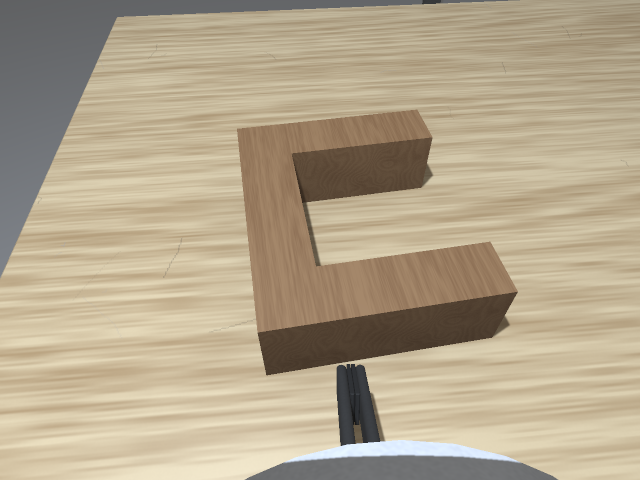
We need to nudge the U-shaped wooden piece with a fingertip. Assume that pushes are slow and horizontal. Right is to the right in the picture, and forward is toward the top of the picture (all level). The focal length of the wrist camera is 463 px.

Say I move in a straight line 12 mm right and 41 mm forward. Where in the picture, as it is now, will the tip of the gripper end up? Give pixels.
(376, 278)

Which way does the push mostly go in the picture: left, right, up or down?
up

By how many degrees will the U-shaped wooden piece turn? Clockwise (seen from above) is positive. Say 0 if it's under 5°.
-7
